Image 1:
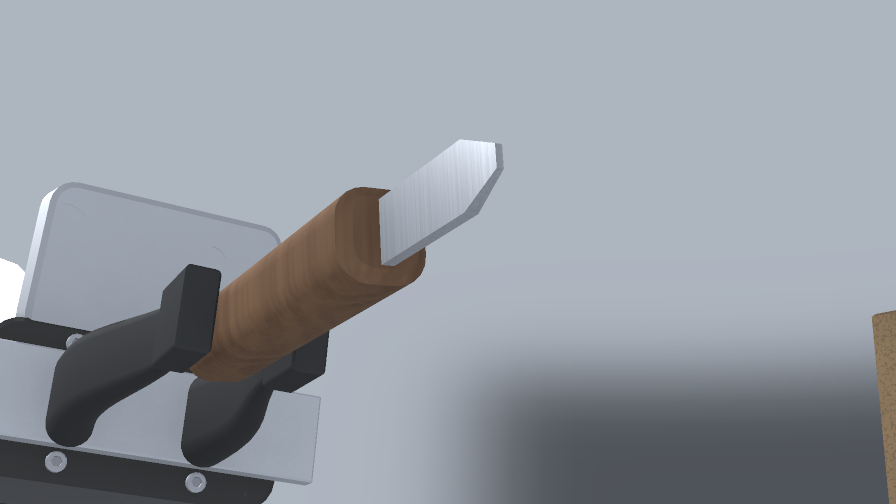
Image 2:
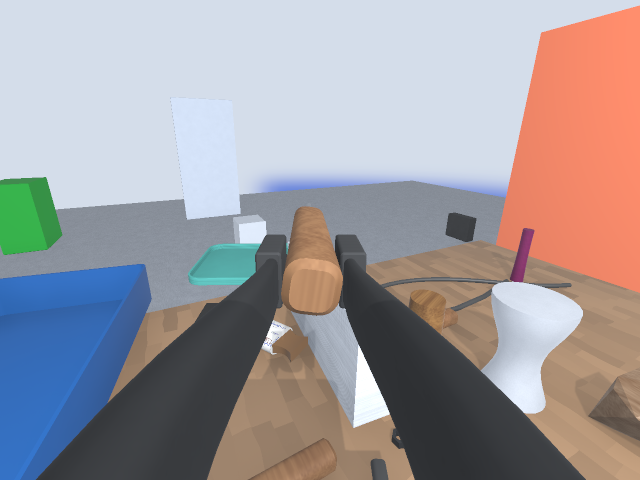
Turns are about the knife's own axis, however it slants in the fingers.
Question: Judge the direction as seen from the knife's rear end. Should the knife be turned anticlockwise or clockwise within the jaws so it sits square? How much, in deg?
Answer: anticlockwise, 8.3°

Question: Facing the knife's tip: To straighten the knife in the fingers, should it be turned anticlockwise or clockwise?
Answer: clockwise

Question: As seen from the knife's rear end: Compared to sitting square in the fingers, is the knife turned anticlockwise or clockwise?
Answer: clockwise
